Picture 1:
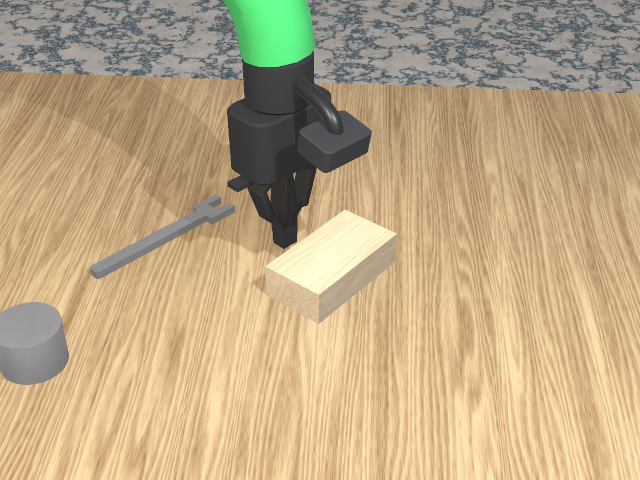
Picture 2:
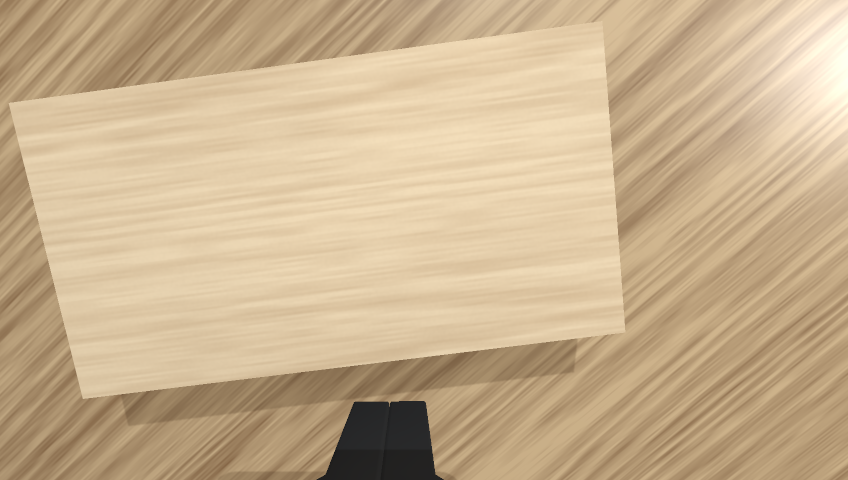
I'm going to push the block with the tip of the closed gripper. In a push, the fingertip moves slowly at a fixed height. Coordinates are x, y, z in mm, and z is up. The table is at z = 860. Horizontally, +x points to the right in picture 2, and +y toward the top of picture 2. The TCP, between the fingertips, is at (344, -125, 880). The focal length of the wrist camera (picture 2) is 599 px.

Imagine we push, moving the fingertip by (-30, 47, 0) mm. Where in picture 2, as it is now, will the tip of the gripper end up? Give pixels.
(261, 244)

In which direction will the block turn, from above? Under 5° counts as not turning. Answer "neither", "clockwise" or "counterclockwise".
clockwise

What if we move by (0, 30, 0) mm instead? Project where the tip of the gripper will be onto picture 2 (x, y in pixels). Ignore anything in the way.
(389, 316)
